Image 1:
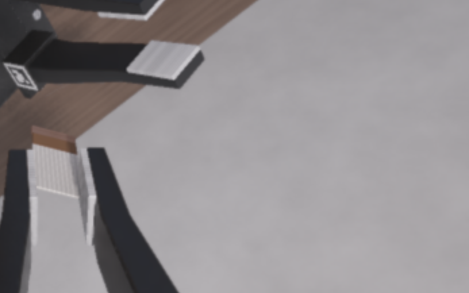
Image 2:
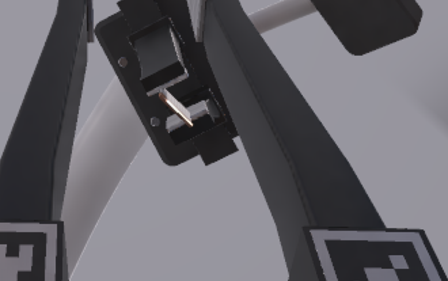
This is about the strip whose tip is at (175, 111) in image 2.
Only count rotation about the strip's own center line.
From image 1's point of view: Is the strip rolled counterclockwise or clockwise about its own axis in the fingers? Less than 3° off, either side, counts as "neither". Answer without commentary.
clockwise
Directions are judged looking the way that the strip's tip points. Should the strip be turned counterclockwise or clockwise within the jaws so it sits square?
counterclockwise
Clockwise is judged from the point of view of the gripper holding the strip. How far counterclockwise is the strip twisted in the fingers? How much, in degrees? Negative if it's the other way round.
-18
